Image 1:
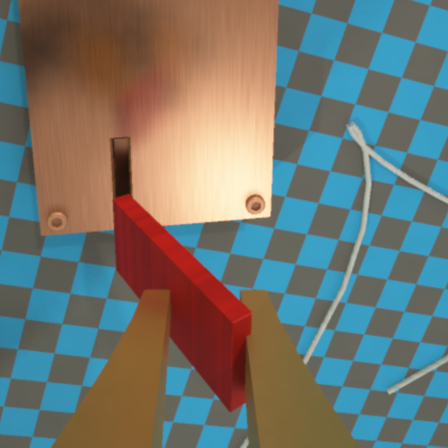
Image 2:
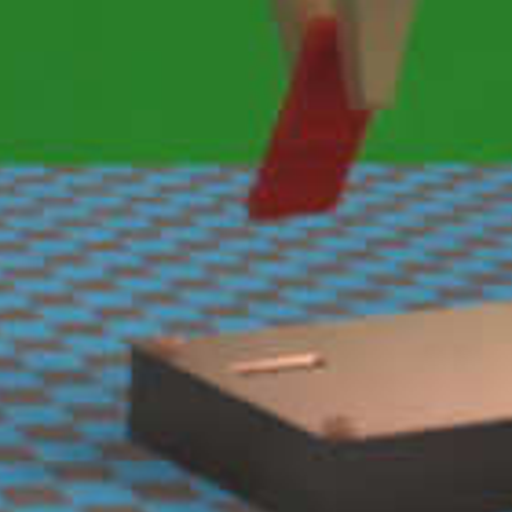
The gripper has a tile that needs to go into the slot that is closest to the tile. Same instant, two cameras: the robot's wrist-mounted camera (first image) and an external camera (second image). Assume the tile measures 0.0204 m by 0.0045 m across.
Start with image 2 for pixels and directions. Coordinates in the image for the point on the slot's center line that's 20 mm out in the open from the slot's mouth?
(285, 273)
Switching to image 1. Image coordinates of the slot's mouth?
(121, 170)
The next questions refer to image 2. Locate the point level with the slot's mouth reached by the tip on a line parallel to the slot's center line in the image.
(278, 365)
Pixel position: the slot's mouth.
(279, 365)
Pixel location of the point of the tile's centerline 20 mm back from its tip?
(317, 135)
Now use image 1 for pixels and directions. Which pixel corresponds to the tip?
(121, 232)
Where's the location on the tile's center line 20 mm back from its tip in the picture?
(161, 275)
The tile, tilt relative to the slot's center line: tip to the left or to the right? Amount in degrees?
Left, 26 deg
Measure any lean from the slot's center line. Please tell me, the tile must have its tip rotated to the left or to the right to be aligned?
To the right.
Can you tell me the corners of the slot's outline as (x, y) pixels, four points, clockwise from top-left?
(112, 140), (128, 139), (130, 199), (115, 200)
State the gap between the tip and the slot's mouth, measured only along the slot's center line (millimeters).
33 mm
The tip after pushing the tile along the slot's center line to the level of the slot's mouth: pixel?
(121, 170)
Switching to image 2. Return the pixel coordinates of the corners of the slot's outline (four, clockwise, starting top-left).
(231, 367), (313, 357), (326, 363), (244, 373)
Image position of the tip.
(288, 211)
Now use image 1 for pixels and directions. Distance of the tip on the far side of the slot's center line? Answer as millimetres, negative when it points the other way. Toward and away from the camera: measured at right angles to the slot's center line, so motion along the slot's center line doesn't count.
0
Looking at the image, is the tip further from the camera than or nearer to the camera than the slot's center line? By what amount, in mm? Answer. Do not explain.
0 mm
